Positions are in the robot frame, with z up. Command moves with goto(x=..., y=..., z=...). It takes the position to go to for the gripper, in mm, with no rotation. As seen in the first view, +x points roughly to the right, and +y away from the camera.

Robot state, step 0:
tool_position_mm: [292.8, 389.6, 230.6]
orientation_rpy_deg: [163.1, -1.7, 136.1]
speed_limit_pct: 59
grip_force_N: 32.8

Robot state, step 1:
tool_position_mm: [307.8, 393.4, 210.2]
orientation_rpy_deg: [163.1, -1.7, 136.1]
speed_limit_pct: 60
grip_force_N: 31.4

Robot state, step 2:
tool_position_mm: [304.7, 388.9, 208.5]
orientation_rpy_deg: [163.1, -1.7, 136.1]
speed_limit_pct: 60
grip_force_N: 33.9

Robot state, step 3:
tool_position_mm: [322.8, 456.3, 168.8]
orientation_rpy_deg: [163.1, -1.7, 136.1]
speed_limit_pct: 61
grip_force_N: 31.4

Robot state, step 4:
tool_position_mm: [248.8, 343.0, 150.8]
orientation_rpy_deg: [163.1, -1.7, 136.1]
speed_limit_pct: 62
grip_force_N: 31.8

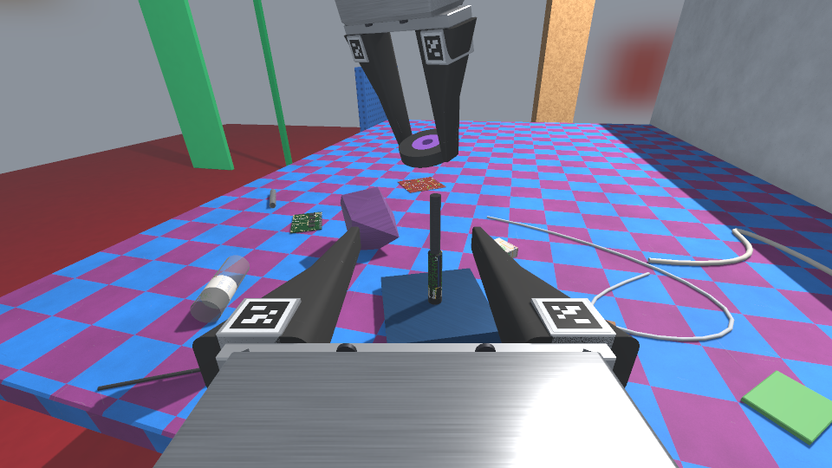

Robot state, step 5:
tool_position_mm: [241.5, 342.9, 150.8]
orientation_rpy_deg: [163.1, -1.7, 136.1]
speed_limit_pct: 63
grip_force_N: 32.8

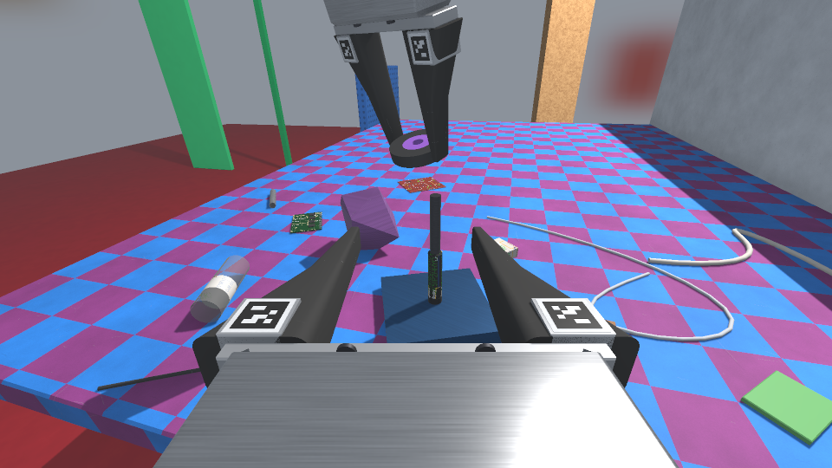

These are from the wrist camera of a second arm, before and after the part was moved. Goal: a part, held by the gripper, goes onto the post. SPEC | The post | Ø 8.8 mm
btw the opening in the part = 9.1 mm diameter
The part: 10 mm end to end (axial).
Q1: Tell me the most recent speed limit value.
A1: 63%

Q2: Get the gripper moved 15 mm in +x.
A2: goto(x=256.5, y=342.9, z=150.8)

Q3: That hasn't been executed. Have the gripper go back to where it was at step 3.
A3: goto(x=322.8, y=456.3, z=168.8)
